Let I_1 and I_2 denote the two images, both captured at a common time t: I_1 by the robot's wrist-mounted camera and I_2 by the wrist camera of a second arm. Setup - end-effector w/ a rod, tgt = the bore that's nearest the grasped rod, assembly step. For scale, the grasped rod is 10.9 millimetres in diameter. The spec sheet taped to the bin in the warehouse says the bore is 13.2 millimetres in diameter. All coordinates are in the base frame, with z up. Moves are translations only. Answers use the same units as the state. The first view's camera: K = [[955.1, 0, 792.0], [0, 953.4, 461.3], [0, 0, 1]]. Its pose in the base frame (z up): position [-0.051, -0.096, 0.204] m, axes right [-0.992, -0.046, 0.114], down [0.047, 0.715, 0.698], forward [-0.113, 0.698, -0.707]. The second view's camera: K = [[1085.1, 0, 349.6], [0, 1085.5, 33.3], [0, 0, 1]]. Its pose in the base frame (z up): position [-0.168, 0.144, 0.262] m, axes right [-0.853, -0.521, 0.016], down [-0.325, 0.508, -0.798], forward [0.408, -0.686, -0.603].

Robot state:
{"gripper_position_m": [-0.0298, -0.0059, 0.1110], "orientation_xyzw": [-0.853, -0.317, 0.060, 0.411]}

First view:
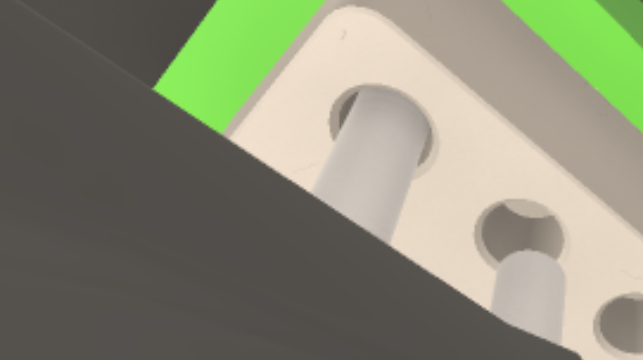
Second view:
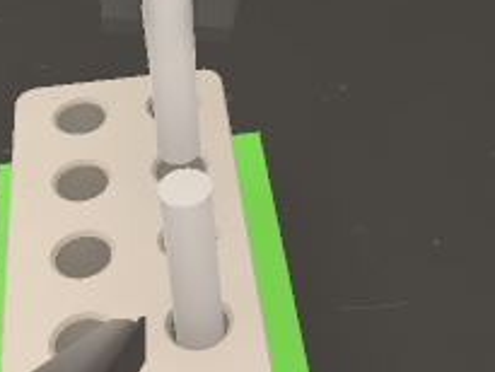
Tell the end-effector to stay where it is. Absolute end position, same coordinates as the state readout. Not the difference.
[-0.0298, -0.0059, 0.1110]
